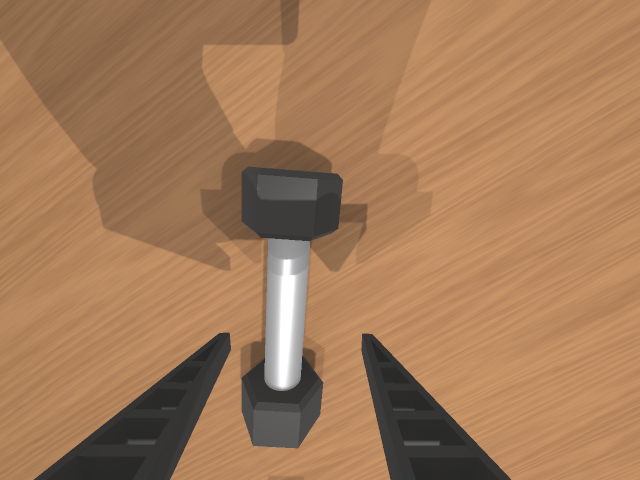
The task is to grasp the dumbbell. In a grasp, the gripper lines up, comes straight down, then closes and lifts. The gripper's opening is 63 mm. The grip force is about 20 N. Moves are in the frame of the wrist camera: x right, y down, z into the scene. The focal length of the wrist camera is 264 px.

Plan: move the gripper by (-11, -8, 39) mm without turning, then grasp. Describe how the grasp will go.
It's held firmly, and lifts cleanly.
